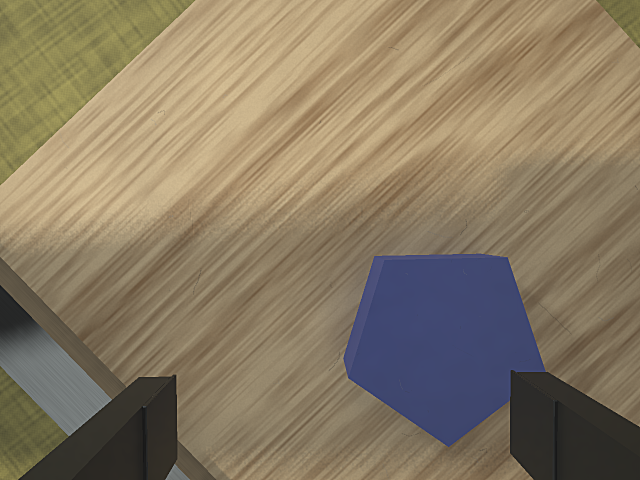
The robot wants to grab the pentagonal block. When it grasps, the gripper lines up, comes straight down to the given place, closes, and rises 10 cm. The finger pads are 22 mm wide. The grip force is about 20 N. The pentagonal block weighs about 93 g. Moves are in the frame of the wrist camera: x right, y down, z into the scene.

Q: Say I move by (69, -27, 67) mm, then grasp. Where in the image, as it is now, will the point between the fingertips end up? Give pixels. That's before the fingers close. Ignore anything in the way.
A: (498, 283)

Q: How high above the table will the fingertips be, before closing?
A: 12 mm

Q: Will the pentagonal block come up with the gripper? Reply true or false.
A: false

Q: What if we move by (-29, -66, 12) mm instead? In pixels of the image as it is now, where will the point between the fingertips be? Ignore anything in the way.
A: (243, 168)

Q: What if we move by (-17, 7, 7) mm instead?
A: (283, 428)
